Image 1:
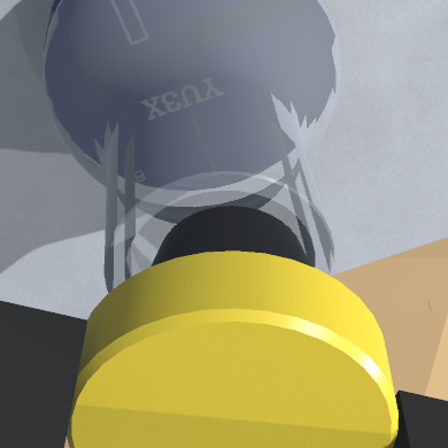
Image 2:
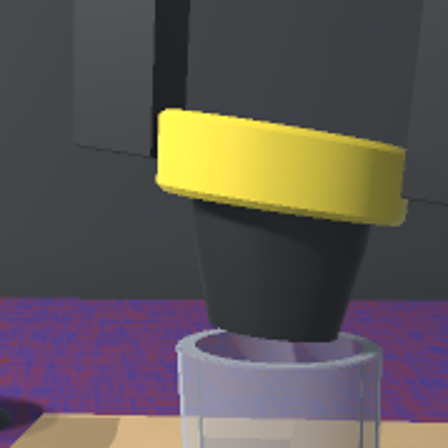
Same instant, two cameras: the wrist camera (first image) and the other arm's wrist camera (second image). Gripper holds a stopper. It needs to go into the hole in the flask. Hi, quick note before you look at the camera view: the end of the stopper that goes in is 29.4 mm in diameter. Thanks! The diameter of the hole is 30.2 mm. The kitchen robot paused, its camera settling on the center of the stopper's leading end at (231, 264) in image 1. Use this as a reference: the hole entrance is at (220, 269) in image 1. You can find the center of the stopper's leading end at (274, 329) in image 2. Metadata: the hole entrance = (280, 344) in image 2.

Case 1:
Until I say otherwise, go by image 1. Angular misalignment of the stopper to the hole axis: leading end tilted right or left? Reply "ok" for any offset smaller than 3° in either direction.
right
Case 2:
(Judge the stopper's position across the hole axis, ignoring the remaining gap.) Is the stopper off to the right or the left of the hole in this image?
The right
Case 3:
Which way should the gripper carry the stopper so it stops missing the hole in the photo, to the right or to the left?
It should carry it to the left.
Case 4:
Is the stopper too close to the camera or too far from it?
Too close
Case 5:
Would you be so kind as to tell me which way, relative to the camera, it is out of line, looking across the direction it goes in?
Toward the camera
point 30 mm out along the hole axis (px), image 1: (241, 417)
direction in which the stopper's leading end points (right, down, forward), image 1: [0.00, -0.54, 0.84]
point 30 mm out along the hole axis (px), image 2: (277, 164)
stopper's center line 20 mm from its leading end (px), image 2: (283, 208)
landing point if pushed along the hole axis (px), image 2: (274, 349)
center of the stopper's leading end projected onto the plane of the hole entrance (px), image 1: (228, 250)
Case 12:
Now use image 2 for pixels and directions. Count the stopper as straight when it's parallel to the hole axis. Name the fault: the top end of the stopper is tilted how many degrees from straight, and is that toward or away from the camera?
2 degrees away from the camera
